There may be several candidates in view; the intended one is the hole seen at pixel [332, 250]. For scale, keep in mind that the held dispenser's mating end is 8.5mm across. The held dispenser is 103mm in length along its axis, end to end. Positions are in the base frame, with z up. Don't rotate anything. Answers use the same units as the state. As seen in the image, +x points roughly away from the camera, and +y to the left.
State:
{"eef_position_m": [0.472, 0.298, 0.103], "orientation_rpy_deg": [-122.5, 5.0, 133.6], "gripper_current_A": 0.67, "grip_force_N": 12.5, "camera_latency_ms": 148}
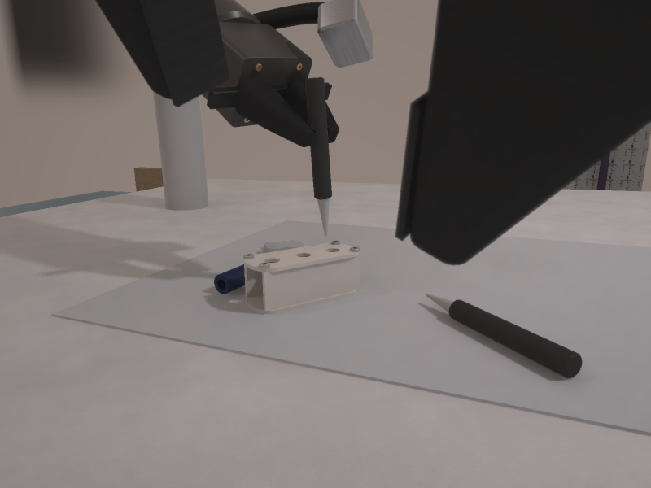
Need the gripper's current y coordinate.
0.298 m
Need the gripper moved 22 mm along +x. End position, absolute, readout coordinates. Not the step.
[0.494, 0.298, 0.103]
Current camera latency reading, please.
148 ms
